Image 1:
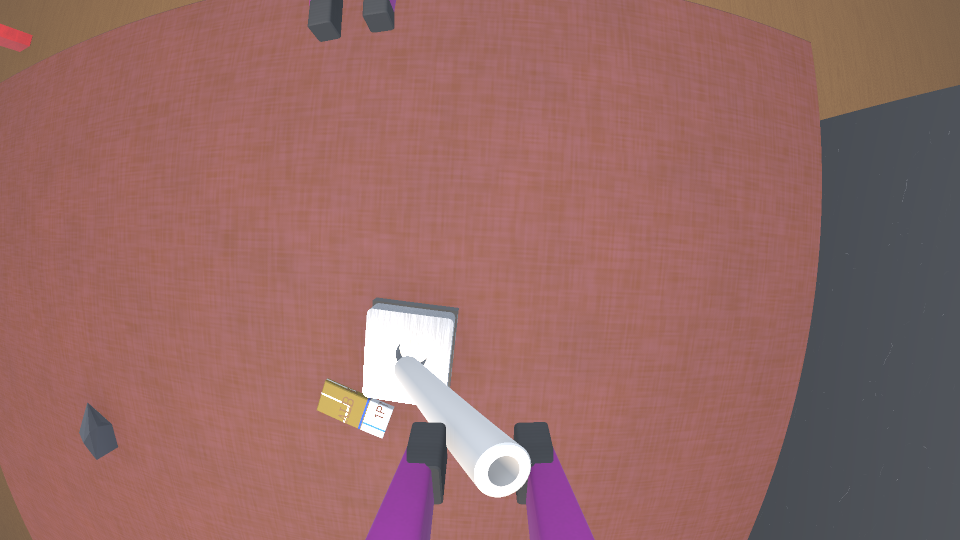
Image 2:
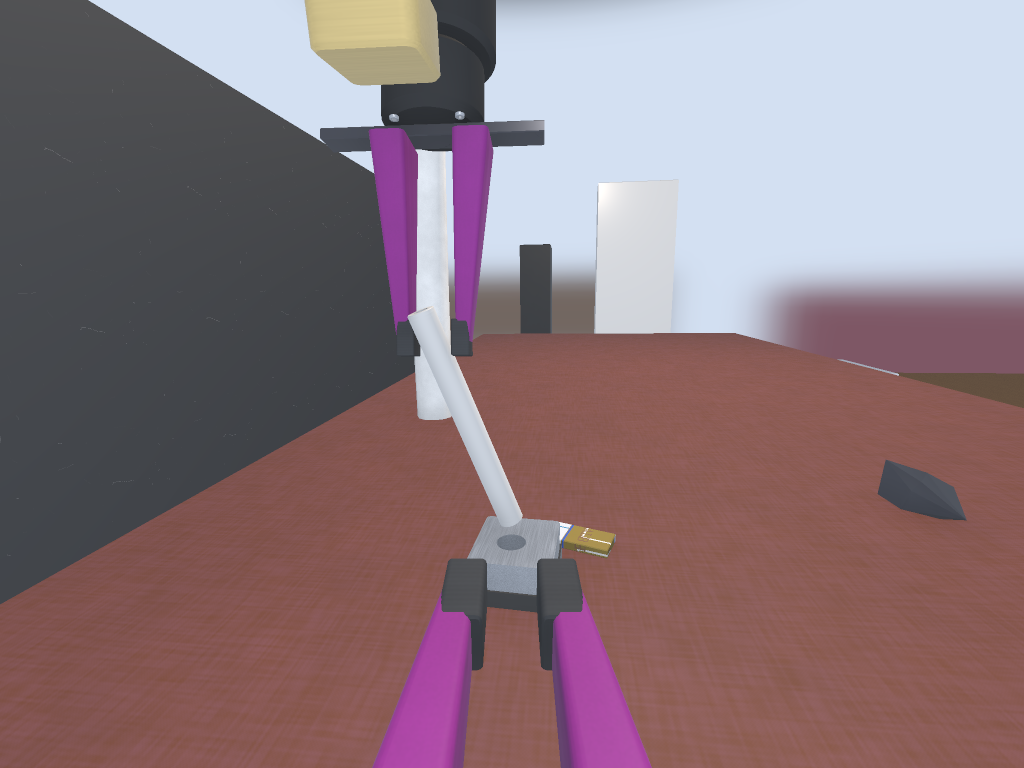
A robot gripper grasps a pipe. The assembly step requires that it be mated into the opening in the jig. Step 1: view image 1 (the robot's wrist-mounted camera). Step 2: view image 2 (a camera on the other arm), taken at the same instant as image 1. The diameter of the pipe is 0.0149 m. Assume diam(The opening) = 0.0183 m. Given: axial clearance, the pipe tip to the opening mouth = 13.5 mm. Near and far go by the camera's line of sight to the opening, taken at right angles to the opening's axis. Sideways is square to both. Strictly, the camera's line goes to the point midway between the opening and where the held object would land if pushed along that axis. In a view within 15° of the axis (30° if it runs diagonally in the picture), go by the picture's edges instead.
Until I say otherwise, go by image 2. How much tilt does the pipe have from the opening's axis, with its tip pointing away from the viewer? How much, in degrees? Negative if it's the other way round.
7

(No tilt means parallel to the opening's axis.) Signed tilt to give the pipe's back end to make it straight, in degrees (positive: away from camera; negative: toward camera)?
+7°

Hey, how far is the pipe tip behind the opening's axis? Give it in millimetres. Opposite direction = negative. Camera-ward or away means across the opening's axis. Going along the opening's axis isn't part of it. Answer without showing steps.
4.0

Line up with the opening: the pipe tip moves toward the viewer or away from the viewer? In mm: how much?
4.0 mm toward

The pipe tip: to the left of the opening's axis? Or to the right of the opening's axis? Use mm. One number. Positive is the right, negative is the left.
0.2
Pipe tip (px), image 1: (407, 369)
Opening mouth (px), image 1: (411, 355)
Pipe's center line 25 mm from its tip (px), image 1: (416, 378)
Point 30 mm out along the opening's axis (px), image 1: (401, 372)
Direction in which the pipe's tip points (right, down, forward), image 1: [-0.33, 0.04, 0.94]
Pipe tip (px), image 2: (511, 518)
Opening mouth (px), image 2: (511, 542)
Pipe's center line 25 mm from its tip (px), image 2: (496, 486)
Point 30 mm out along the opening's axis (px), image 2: (510, 497)
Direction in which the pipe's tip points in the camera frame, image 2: [0.35, 0.89, 0.31]
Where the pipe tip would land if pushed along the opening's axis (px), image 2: (511, 538)
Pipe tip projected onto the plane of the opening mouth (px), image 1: (411, 361)
